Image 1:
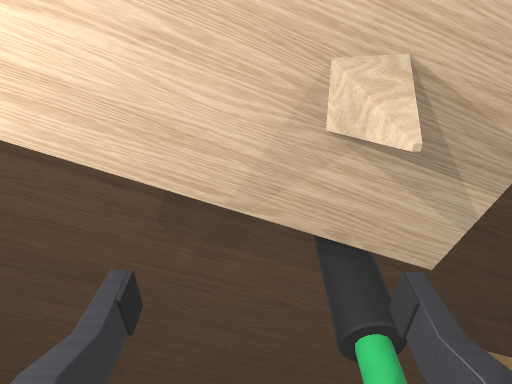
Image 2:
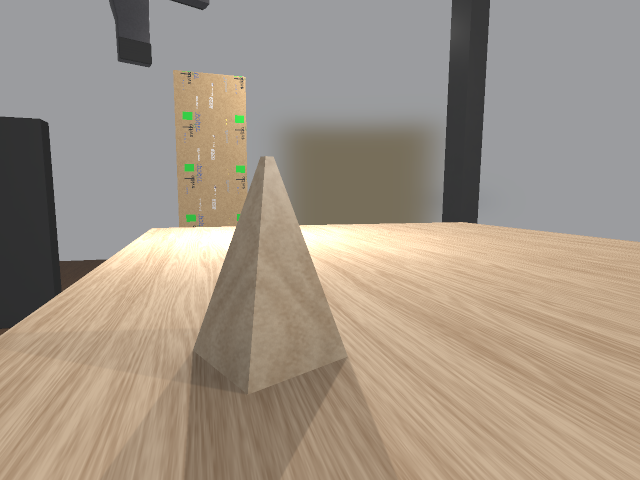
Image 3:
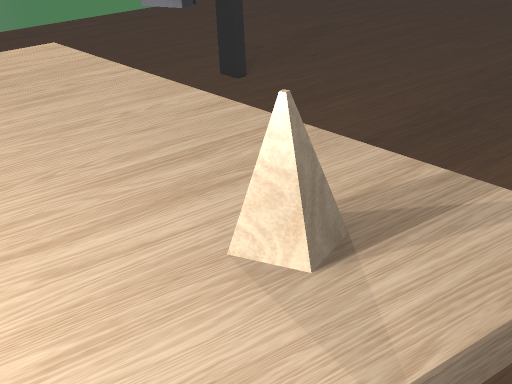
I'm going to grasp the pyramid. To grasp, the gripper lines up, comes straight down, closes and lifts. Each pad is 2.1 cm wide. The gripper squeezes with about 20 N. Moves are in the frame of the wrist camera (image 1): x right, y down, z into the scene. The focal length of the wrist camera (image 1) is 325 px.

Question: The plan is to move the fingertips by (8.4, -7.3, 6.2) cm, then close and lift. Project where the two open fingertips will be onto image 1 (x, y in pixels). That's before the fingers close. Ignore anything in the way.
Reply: (316, 134) and (491, 136)

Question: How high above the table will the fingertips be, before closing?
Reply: 8.8 cm

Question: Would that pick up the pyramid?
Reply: Yes

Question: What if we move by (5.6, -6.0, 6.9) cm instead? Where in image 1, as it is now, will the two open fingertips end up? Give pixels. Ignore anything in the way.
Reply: (268, 159) and (436, 160)

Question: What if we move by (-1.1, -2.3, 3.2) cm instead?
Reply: (140, 225) and (346, 226)

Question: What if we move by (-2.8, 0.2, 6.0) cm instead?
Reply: (128, 261) and (304, 263)
